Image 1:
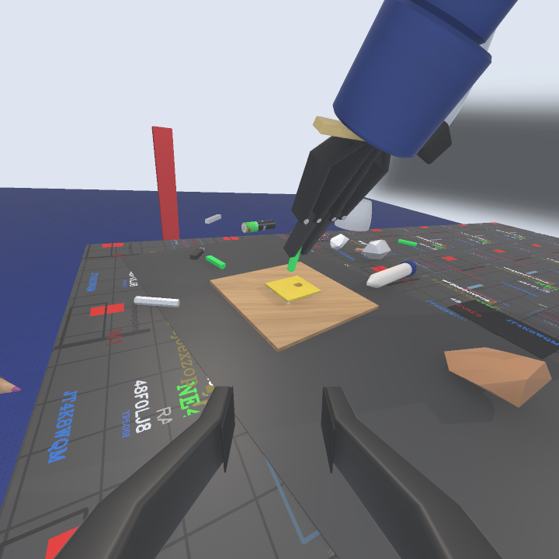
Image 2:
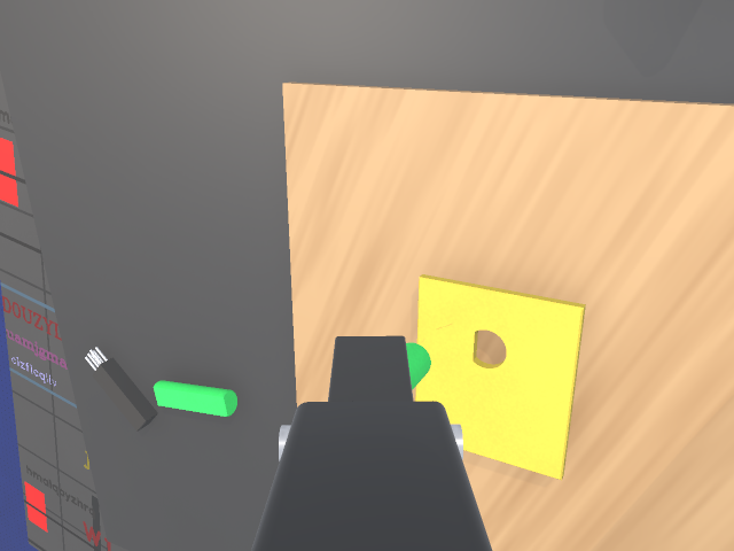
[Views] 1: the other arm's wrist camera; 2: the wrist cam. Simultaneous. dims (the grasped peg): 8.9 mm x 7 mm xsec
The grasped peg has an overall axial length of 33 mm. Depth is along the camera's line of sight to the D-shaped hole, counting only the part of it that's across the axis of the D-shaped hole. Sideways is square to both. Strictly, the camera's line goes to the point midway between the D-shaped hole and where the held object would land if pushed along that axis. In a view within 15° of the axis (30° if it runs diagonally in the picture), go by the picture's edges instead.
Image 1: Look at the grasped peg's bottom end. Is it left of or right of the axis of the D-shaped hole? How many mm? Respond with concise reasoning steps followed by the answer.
Tip at (290, 270), D-shaped hole at (297, 284)
Gap along the axis ≈ 11.7 mm
Pushed straight in, it lands at (289, 279)
Its miss has a component of 9.2 px left
Scale that way ≈ 0.91 px/mm
Offset = 9.2 / 0.91 = 10.1 mm
Answer: 10.1 mm left
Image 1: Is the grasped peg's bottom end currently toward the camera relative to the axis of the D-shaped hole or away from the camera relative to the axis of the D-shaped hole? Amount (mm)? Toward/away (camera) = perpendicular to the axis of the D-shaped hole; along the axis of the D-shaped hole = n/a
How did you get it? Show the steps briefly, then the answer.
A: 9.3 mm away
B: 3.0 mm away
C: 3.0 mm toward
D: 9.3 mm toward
Image 1: tip at (290, 270), D-shaped hole at (297, 284)
Image 2: tip at (413, 359), D-shaped hole at (486, 349)
Let g be the gap along the axis, d the offset away from image 1's camera, and s the offset to the right in image 1
s ≈ -10.1 mm
In image 1 it looks 14.6 mm out along the axis: 0.89 g + 0.45 d + 0.01 s = 14.6
In image 2 it looks -11.3 mm across the axis (right is positive): -0.98 d + 0.22 s = -11.3
Solving: g = 11.8 mm, d = 9.3 mm
Answer: A
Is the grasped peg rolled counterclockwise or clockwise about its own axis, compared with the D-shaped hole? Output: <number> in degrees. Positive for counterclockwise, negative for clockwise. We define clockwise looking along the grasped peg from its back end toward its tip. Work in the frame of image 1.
0
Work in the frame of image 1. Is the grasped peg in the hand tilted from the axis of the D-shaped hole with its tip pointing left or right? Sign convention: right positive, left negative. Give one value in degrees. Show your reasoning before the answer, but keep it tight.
Tip at (290, 270)
10 mm back along its center line: (293, 261)
If it were straight, that would be at (291, 261)
The difference has a component of 1.4 px right
At about 0.93 px/mm, that's 1.4 / 0.93 = 1.5 mm
Its back end leans asin(1.5 / 10) = 9° that way, so its tip points left
Answer: -9
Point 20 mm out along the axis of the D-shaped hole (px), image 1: (300, 267)
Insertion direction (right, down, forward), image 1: [-0.10, 0.89, 0.44]
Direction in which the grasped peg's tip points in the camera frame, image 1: [-0.24, 0.86, 0.44]
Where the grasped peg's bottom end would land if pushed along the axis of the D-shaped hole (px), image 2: (433, 340)
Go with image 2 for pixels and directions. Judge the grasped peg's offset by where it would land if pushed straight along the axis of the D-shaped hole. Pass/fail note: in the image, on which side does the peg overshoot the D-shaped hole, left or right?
Left
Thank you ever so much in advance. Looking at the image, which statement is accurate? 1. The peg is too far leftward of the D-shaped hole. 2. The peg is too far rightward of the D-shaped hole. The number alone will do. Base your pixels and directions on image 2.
1
